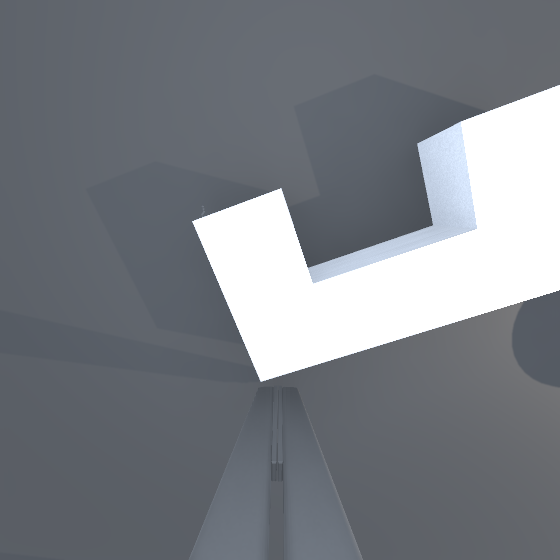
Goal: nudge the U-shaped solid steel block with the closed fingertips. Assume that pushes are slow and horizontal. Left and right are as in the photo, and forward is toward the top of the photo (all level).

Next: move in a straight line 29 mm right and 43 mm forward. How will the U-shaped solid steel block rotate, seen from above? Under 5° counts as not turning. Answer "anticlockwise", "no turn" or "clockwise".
clockwise

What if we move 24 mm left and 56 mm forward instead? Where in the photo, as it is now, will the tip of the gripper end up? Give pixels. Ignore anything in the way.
(199, 238)

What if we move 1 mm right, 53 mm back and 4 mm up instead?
(280, 512)

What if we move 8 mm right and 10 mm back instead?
(300, 415)
